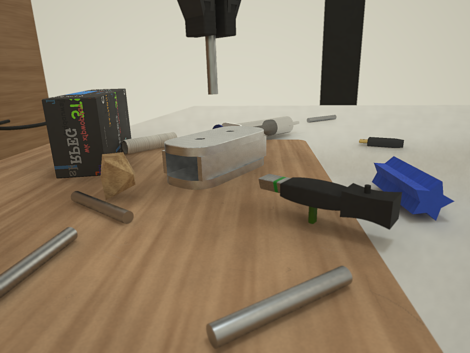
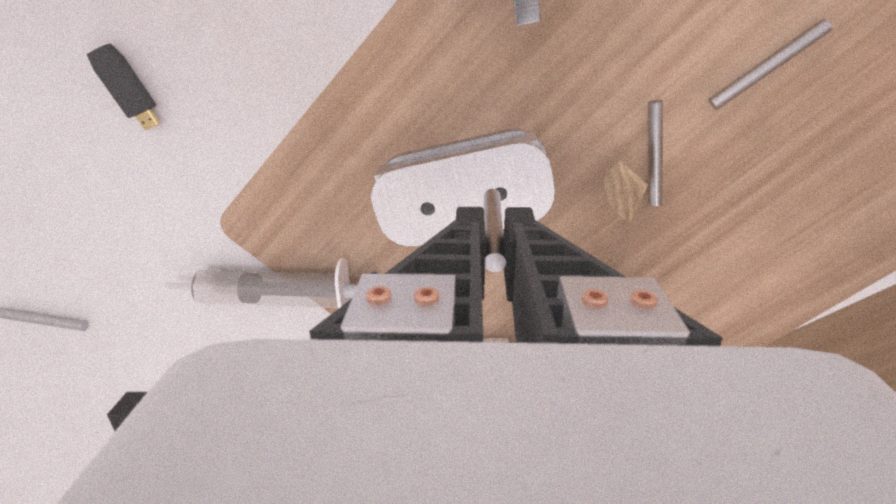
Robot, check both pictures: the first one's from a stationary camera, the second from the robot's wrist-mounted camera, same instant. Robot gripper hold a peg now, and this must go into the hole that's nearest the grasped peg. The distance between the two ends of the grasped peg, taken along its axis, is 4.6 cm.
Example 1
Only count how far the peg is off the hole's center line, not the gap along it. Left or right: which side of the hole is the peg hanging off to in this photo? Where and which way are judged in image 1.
right
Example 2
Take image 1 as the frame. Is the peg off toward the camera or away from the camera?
toward the camera
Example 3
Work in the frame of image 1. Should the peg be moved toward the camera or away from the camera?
away from the camera
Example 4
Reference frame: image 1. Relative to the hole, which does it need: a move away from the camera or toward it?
away
